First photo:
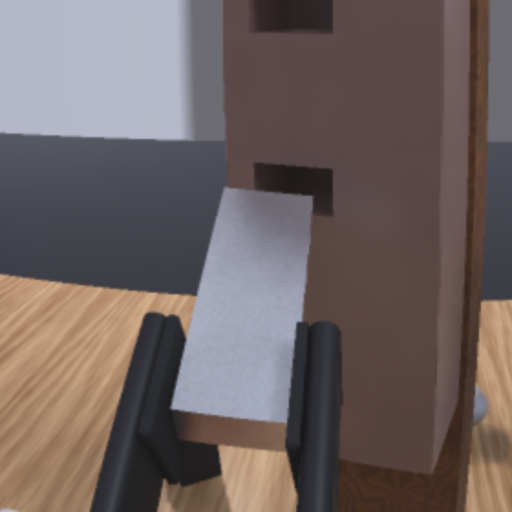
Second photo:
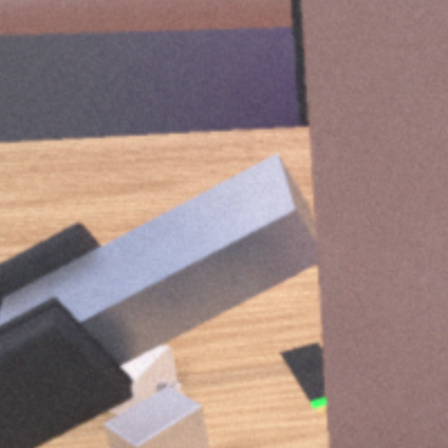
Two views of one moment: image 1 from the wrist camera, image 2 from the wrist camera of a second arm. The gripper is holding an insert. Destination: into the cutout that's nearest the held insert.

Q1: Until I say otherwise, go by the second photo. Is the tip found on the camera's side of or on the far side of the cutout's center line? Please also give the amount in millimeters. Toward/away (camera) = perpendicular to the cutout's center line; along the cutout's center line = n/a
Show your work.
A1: The second photo: tip at (301, 204), cutout at (354, 197)
The first photo: tip at (268, 210), cutout at (292, 189)
Let g be the gap along the axis, d the offset away from the second photo's camera, and s the offset downward in the second photo
s ≈ 1.5 mm
In the second photo it looks 8.9 mm out along the axis: 0.99 g - 0.13 d = 8.9
In the first photo it looks 7.2 mm out along the axis: 0.47 g + 0.86 d + 0.16 s = 7.2
Solving: g = 9.4 mm, d = 3.0 mm
Answer: Far side, 3.0 mm
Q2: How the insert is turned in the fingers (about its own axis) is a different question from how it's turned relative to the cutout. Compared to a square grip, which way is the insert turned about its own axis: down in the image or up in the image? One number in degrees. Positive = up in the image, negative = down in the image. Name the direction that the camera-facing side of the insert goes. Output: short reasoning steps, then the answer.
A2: Across its tip, its midline runs from (285, 179) to (316, 228)
Square in the fingers, that would run from (285, 178) to (317, 230)
So it's rolled about 6° down in the image
Answer: -6
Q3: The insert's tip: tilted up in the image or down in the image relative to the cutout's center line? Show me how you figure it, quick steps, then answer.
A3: Tip at (301, 204)
30 mm back along its center line: (148, 285)
If it were straight, that would be at (128, 197)
The difference has a component of 86.0 px down in the image
At about 5.8 px/mm, that's 86.0 / 5.8 = 14.8 mm
Its back end leans asin(14.8 / 30) = 30° that way, so its tip points up in the image
Answer: Up
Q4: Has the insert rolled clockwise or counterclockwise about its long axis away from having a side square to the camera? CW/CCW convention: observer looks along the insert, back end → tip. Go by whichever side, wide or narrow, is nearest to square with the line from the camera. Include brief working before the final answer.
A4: Across its tip, its midline runs from (285, 179) to (316, 228)
Square to the camera, that would run from (285, 175) to (317, 233)
So it's rolled about 30° clockwise
Answer: Clockwise
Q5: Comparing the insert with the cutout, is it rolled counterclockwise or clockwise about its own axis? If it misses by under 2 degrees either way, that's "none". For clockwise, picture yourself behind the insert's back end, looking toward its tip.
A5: Clockwise
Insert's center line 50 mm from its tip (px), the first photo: (236, 403)
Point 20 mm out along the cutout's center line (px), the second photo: (235, 193)
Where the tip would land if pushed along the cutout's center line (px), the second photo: (356, 207)
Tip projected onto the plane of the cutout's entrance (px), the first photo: (285, 199)
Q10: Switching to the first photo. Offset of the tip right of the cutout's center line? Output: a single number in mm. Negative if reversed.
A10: -2.0
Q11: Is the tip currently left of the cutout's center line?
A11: Yes
